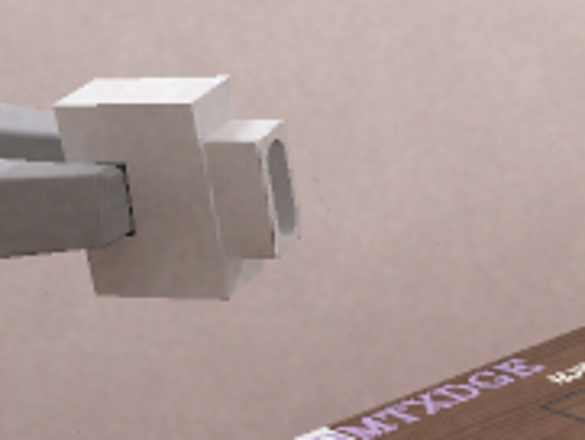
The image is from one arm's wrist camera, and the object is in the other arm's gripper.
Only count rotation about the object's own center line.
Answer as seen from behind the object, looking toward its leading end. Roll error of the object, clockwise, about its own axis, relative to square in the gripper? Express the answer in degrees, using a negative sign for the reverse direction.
+7
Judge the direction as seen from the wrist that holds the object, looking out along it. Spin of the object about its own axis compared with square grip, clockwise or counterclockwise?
Clockwise
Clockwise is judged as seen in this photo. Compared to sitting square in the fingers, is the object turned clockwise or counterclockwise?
Counterclockwise
